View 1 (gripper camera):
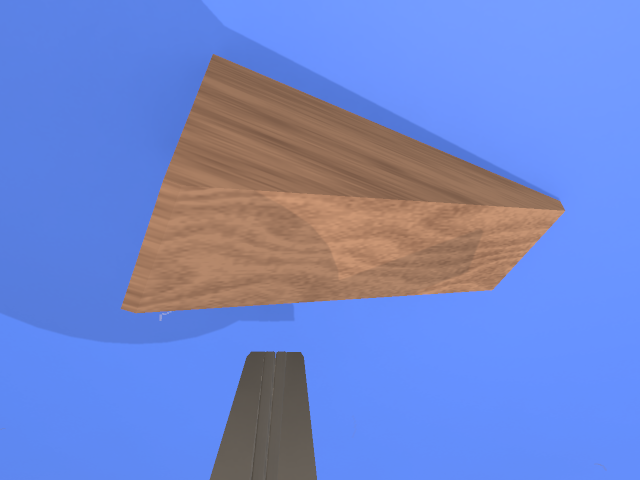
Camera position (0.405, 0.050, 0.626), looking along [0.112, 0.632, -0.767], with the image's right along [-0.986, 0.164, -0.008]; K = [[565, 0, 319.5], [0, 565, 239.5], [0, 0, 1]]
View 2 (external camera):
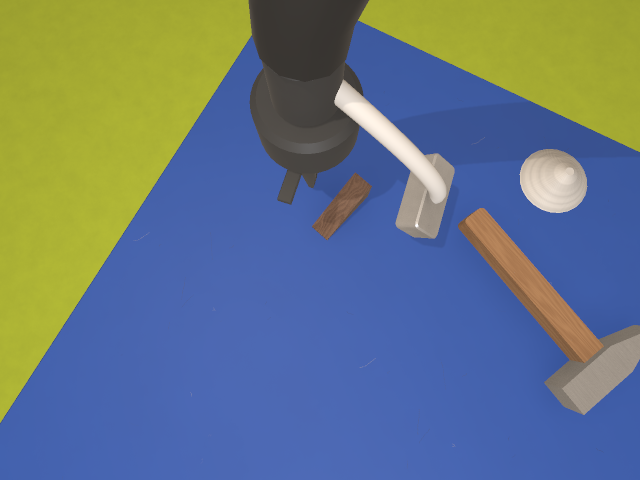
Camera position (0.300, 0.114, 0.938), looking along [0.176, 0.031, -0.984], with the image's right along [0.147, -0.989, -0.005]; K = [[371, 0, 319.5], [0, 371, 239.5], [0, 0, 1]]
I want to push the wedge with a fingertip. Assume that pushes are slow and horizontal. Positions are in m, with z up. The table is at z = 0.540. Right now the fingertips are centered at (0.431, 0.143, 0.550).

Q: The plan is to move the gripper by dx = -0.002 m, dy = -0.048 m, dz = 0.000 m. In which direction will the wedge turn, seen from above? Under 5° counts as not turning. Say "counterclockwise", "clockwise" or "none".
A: clockwise

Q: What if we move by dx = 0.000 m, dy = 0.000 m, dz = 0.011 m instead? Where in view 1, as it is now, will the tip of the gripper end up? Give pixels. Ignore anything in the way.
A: (272, 401)

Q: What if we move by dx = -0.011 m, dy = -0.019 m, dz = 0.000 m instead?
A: (311, 290)

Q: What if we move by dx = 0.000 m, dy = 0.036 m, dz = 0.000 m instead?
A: (307, 447)

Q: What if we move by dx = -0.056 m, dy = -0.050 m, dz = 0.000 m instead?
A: (584, 101)
